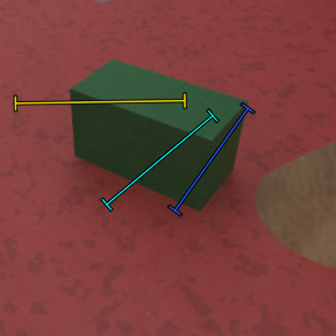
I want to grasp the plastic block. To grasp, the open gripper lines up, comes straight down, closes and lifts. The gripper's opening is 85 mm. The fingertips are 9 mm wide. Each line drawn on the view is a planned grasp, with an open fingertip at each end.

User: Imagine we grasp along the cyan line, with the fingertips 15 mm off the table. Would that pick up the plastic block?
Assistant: Yes
